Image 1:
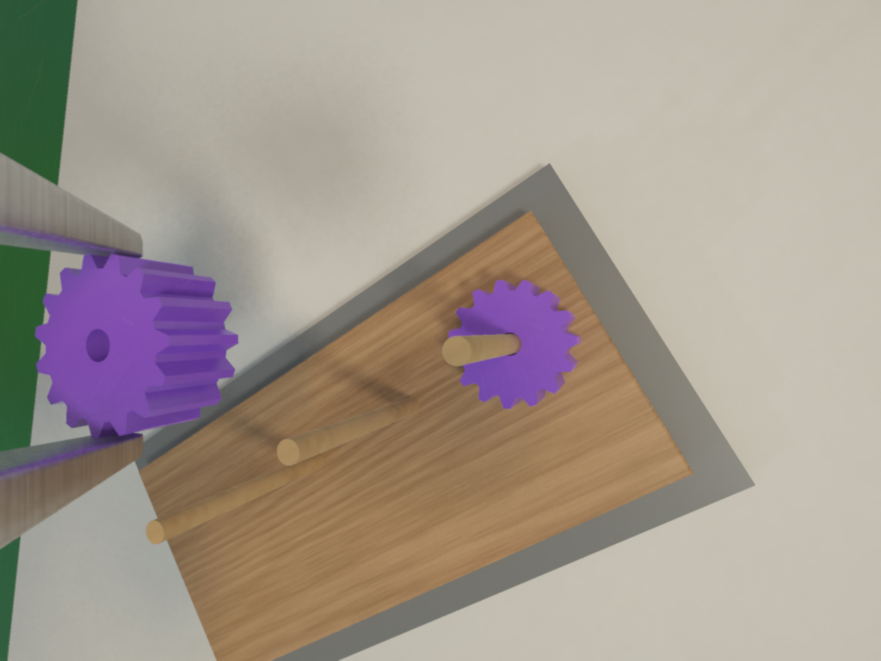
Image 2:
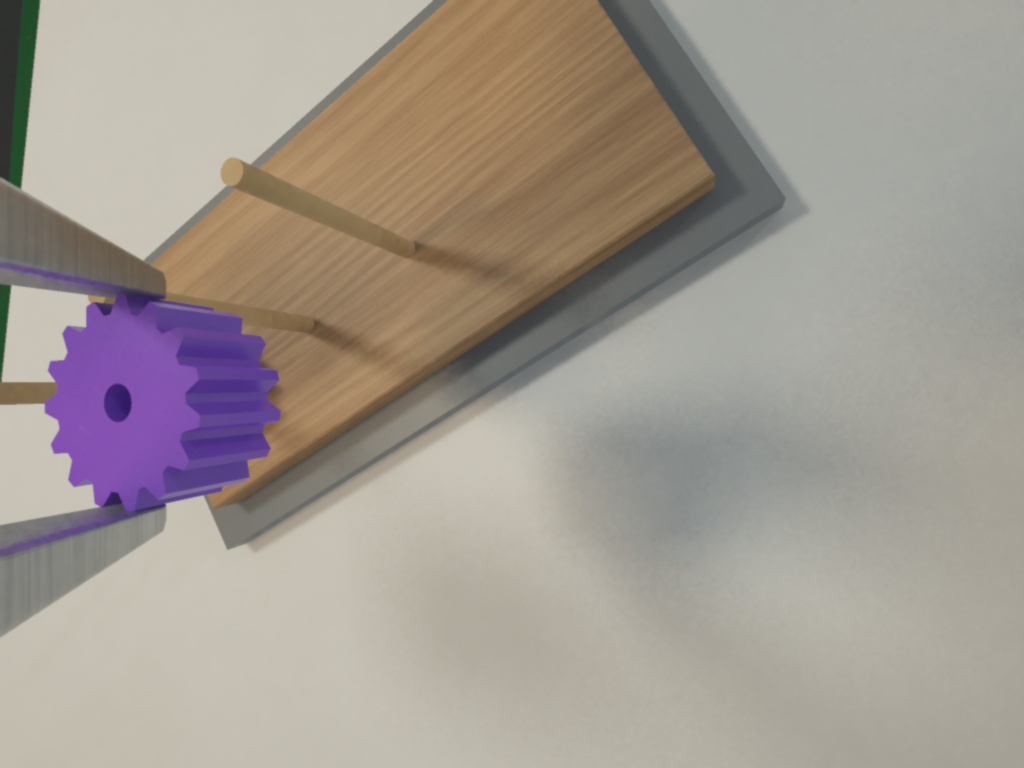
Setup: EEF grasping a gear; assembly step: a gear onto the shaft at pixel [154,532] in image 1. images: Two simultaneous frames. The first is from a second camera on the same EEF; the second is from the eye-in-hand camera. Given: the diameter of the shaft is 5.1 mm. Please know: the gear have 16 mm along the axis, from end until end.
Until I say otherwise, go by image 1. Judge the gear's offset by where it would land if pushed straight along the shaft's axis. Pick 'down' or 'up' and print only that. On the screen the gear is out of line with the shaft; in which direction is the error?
up
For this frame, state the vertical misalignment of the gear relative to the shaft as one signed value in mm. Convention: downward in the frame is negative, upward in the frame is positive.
+37.7 mm
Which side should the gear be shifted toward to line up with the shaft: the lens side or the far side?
the far side
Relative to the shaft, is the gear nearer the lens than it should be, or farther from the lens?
Nearer
